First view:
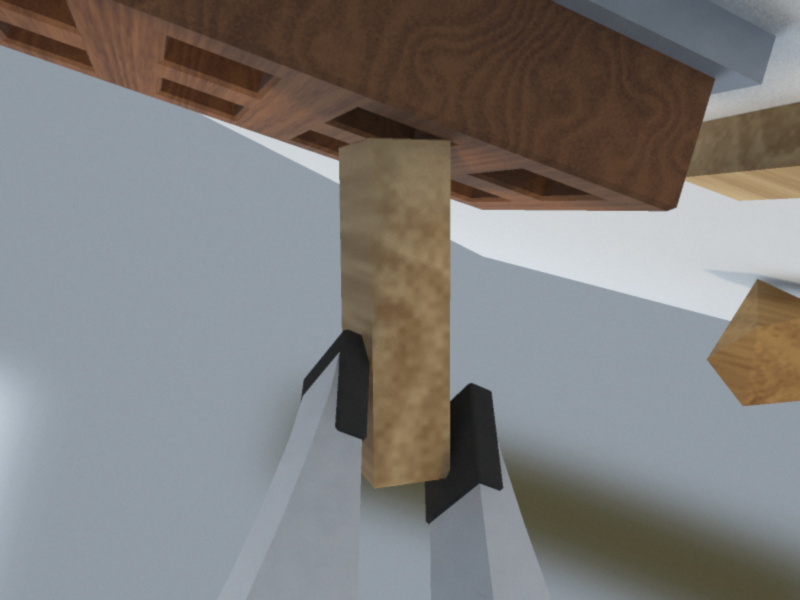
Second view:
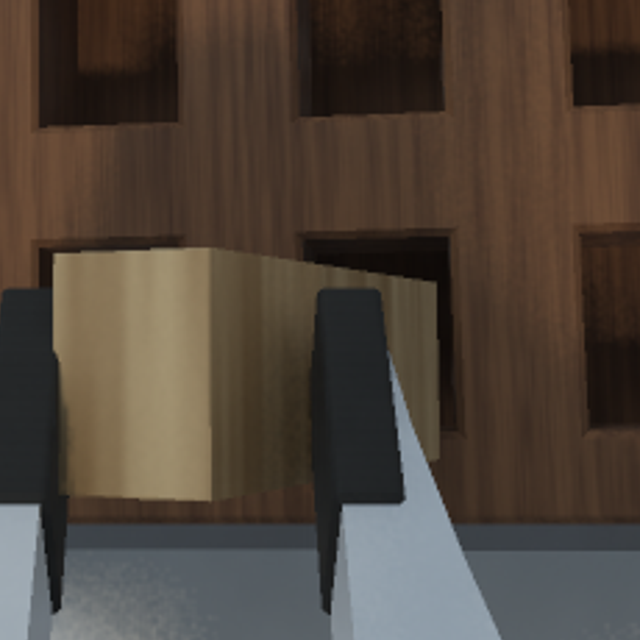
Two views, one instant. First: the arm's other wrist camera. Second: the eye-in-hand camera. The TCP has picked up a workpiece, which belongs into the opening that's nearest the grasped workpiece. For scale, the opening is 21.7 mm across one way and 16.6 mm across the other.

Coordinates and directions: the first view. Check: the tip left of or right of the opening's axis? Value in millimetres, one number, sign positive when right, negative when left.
+1.2
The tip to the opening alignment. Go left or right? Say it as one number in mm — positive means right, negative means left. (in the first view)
-1.2
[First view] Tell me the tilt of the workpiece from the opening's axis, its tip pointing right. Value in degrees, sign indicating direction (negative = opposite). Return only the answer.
-16.8
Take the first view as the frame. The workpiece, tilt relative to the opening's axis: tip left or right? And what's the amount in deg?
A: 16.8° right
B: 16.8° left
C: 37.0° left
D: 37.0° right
B
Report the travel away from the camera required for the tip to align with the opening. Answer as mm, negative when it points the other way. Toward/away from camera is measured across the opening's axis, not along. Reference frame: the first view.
+3.8
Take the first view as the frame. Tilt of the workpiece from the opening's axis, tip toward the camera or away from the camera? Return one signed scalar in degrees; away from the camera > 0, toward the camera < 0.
-4.7
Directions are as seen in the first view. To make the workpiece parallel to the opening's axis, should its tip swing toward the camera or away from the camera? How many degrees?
away, 4.7°
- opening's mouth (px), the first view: [387, 133]
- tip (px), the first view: [391, 143]
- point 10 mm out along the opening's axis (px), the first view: [372, 187]
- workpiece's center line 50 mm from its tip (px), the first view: [393, 425]
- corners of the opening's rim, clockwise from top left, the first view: [329, 124], [361, 109], [452, 143], [409, 152]
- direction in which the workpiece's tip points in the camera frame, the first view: [-0.01, -0.99, -0.13]
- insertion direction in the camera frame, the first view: [0.28, -0.96, -0.03]
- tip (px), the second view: [378, 370]
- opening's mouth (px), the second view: [378, 334]
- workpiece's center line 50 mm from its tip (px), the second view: [171, 372]
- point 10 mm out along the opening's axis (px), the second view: [375, 331]
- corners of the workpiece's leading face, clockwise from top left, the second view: [318, 286], [436, 282], [440, 459], [320, 456]
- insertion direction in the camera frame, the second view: [0.15, 0.13, 0.98]
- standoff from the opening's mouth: 2.2 mm
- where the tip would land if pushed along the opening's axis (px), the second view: [378, 370]
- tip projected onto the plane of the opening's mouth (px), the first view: [395, 131]
